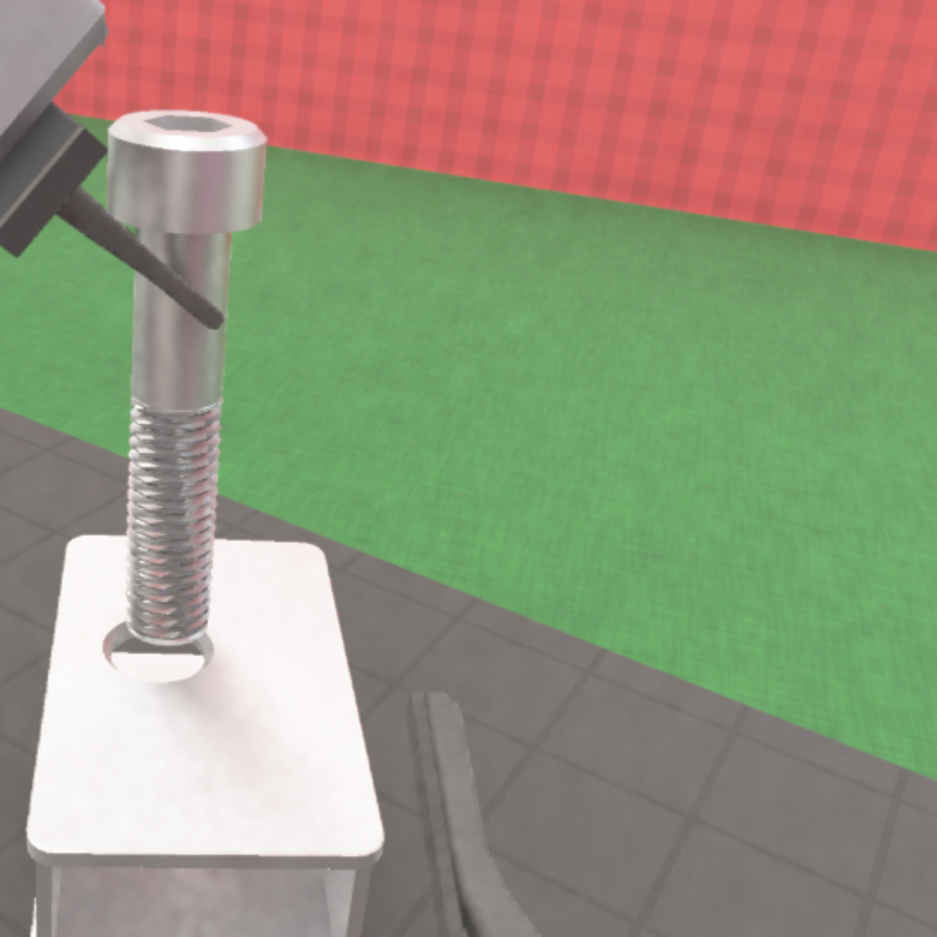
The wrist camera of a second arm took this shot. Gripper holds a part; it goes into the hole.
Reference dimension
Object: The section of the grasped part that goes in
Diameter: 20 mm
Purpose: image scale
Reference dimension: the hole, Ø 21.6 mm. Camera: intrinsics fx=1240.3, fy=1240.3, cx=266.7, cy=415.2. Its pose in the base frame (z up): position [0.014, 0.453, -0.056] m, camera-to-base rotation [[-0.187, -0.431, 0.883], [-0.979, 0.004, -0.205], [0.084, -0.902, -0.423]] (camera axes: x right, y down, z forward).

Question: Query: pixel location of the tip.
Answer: [167, 623]

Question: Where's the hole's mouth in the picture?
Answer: [158, 647]

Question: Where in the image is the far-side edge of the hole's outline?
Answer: [160, 620]

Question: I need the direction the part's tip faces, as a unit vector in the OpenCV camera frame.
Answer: [-0.07, 0.91, 0.40]

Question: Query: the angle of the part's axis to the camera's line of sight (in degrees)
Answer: 57 degrees

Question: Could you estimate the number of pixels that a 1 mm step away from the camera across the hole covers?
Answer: 2.6

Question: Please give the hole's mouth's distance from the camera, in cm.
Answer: 29.0 cm

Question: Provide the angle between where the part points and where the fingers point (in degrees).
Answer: 49 degrees

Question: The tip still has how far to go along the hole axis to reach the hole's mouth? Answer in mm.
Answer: 3 mm

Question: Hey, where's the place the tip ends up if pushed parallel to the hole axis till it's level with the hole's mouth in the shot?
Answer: [166, 633]

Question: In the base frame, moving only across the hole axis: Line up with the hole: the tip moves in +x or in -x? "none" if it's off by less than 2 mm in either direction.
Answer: -x

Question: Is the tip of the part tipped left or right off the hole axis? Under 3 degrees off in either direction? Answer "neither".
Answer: neither

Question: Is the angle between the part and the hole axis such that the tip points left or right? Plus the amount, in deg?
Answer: right, 1 degree

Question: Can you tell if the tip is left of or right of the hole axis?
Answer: right

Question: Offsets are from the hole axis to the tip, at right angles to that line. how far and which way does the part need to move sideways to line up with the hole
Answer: 2 mm left

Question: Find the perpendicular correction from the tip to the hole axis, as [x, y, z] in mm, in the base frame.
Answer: [-5.1, 2.5, 0.0]

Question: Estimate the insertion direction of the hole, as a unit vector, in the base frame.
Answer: [0.00, 0.00, -1.00]

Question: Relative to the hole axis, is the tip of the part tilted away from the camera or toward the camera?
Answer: toward

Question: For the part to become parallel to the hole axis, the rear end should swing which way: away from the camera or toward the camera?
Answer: toward

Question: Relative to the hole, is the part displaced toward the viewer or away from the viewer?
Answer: Away from the viewer

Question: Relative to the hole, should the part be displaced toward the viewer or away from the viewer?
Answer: Toward the viewer
